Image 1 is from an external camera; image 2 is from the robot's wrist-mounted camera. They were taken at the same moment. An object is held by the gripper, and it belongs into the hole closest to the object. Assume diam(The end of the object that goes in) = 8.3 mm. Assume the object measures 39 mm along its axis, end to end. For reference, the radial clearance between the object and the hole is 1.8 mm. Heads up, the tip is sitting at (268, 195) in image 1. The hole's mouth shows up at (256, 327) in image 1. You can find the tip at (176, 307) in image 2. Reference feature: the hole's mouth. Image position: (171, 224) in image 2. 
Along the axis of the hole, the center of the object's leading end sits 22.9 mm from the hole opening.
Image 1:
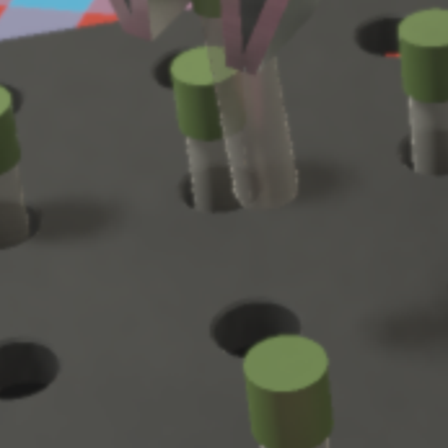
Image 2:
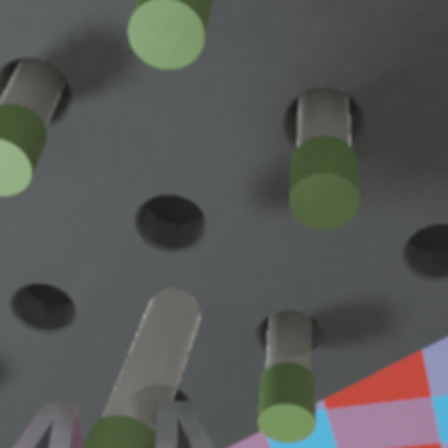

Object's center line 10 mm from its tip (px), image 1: (255, 129)
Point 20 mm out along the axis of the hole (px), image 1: (242, 210)
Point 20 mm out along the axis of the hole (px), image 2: (156, 299)
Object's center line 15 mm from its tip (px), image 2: (151, 372)
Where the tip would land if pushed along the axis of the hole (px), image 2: (191, 220)
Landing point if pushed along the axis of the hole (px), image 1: (283, 330)
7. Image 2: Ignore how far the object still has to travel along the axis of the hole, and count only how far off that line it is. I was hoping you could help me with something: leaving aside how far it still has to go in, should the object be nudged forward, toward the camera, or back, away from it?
back
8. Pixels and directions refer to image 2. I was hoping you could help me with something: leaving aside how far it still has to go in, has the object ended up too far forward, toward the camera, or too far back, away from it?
forward
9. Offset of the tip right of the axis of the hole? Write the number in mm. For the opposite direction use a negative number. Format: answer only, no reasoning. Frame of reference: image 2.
+3.3
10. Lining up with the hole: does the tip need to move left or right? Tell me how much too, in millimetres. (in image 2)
Left, 3.3 mm
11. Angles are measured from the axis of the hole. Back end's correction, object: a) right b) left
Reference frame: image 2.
a
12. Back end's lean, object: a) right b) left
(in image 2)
b
